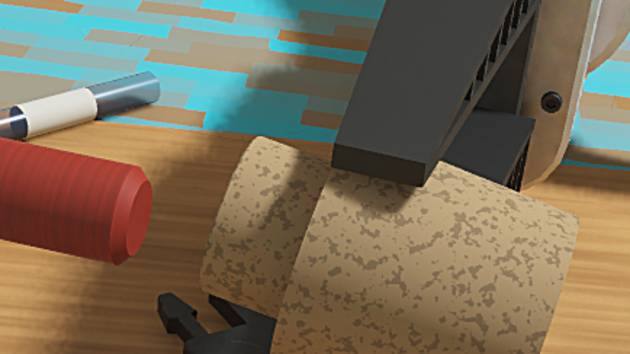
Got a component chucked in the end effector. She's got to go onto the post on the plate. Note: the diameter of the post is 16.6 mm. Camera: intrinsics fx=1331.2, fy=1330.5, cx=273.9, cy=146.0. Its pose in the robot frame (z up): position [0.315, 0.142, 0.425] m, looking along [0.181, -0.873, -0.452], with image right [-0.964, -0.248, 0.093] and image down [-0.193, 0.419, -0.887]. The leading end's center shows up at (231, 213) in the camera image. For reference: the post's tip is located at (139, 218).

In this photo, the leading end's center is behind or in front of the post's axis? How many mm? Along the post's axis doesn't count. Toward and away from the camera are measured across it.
3.4 mm in front

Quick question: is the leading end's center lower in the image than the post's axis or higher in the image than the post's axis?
higher

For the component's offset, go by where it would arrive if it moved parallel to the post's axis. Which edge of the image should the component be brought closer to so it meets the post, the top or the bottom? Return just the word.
bottom

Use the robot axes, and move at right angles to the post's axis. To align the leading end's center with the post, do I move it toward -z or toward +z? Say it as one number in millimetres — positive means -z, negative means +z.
5.1

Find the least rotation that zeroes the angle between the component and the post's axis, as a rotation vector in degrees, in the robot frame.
[0, 8, 2]

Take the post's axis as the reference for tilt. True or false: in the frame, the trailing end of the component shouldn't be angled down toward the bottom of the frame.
True

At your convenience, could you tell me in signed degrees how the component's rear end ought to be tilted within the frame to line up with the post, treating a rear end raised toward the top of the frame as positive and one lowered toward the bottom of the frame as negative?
+8°

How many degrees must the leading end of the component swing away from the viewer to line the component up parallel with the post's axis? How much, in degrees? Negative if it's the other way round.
2

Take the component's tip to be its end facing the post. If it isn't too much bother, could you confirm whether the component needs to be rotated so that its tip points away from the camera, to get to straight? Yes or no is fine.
Yes

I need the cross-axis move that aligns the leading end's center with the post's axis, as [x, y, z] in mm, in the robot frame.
[0.0, -1.0, -5.1]

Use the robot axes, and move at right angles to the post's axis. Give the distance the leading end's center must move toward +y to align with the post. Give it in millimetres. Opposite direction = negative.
-1.0

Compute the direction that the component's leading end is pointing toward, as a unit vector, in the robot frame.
[0.99, -0.04, 0.14]

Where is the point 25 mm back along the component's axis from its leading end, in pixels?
(380, 267)

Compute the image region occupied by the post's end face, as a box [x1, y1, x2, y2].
[126, 180, 152, 255]

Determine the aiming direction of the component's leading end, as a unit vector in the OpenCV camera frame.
[-0.93, -0.33, 0.15]

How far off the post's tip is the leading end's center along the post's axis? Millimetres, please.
15.4 mm

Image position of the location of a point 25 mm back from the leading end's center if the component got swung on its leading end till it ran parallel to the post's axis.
(385, 245)

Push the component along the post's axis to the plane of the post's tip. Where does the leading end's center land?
(139, 193)

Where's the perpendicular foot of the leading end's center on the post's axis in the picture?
(230, 237)

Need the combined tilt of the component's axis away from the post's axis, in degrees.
8
